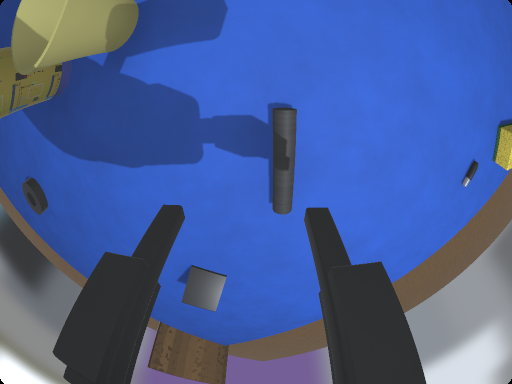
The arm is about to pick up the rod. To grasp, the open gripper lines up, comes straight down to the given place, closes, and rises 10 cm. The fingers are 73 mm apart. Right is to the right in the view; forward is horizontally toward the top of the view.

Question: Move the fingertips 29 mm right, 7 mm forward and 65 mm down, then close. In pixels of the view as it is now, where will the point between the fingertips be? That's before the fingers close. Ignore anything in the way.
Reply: (282, 159)

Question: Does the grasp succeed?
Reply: Yes

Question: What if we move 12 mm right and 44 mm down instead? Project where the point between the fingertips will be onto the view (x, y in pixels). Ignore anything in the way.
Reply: (263, 178)

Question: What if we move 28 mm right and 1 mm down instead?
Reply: (289, 211)

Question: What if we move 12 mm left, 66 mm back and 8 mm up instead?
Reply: (230, 283)

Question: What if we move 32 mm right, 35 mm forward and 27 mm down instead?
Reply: (296, 142)
